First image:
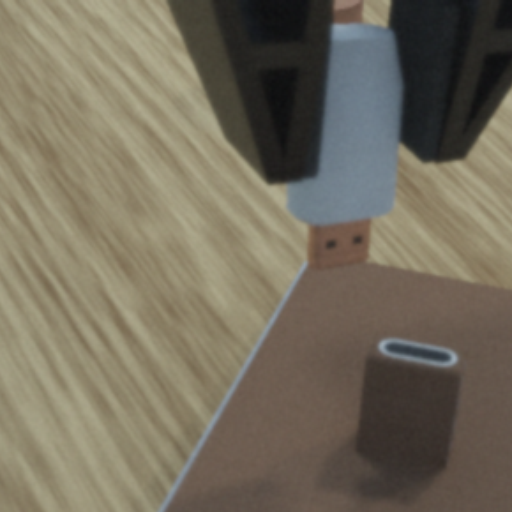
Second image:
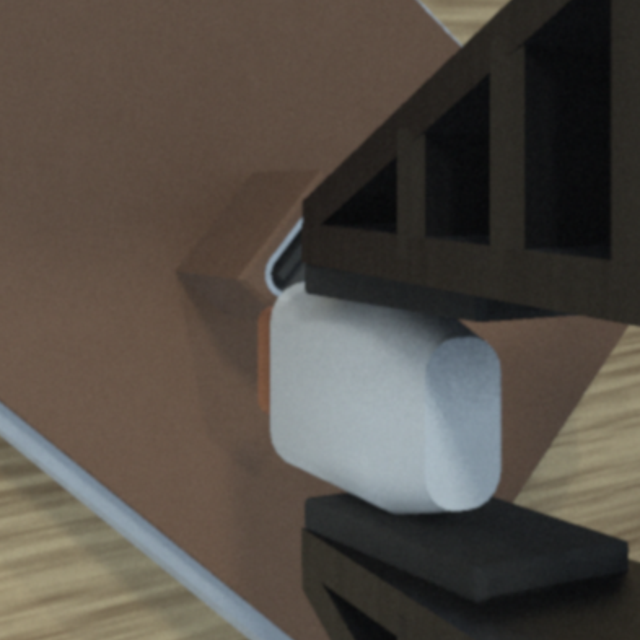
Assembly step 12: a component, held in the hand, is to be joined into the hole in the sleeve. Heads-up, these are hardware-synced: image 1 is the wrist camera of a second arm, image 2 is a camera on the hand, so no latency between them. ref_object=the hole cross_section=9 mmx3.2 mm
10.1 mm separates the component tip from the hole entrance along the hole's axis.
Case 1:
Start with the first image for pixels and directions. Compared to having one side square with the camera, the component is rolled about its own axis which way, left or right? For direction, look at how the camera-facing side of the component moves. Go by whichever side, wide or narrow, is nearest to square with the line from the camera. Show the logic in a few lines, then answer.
Across its tip, its midline runs from (308, 267) to (366, 257)
Square to the camera, that would run from (304, 260) to (371, 264)
So it's rolled about 30° right
So: right
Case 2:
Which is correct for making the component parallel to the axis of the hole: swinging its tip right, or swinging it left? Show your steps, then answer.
Tip at (338, 262)
20 mm back along its center line: (346, 105)
If it were straight, that would be at (352, 106)
The difference has a component of 6.6 px left
At about 8.8 px/mm, that's 6.6 / 8.8 = 0.7 mm
Its rear end leans asin(0.7 / 20) = 2° that way, so its tip points right
So: left
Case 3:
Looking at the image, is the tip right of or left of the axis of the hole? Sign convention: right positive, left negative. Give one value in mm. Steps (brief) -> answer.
Tip at (338, 262), hole at (418, 352)
Gap along the axis ≈ 10.1 mm
Pushed straight in, it lands at (331, 332)
Its miss has a component of 88.1 px left
Scale that way ≈ 7.83 px/mm
Offset = 88.1 / 7.83 = 11.3 mm
So: -11.3
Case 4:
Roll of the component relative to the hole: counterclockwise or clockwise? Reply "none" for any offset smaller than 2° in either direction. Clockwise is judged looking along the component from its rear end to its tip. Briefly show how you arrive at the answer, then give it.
Across its tip, its midline runs from (308, 267) to (366, 257)
Matched to the hole, that would run from (305, 257) to (370, 267)
So it's rolled about 41° counterclockwise
So: counterclockwise
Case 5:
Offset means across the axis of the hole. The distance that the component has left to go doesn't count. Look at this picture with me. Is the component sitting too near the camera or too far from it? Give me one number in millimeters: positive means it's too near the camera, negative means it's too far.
-2.4 mm
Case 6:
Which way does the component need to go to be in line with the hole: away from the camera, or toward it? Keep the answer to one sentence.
It needs to go toward the camera.
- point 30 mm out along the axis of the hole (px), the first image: (449, 129)
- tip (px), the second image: (271, 359)
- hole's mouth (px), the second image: (307, 247)
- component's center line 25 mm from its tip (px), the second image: (434, 413)
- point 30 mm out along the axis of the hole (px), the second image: (505, 262)
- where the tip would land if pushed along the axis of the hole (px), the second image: (220, 347)
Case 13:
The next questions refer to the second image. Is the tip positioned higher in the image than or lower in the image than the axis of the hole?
lower
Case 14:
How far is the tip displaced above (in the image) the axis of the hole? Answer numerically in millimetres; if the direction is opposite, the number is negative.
-9.4
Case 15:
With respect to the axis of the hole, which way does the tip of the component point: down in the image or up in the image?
up
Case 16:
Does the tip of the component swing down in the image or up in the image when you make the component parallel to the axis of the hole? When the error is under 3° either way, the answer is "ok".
ok
